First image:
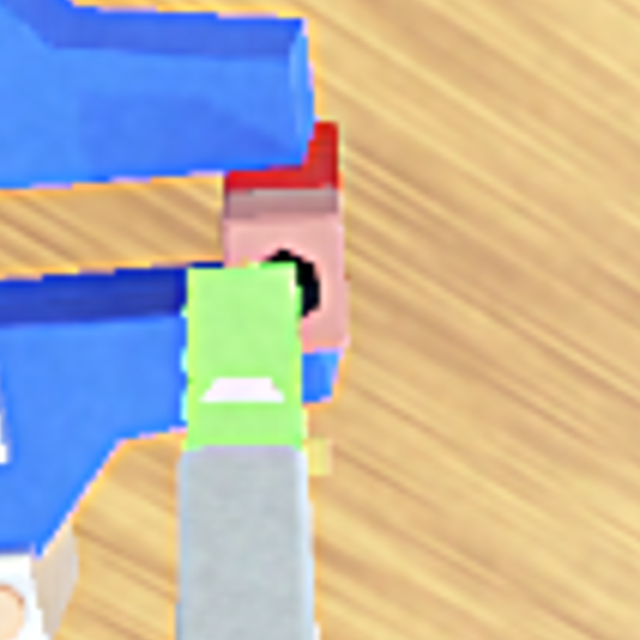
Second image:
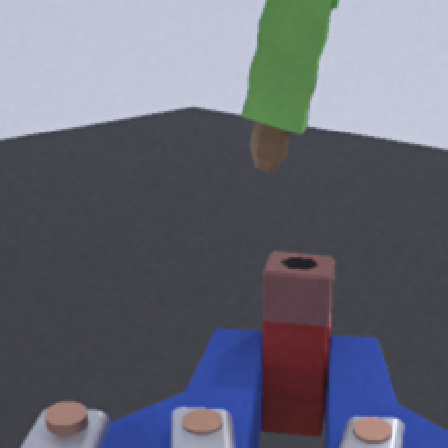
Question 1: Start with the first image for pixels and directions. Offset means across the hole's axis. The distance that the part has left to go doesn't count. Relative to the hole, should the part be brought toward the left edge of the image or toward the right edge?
It should be brought toward the right edge.

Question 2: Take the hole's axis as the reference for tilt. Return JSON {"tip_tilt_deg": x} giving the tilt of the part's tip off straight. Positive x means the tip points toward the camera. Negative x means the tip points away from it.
{"tip_tilt_deg": 11}

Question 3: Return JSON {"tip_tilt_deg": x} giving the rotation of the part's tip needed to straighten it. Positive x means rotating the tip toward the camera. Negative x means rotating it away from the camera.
{"tip_tilt_deg": -11}

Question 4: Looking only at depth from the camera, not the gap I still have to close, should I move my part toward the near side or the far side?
Toward the far side.

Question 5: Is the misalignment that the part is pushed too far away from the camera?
No
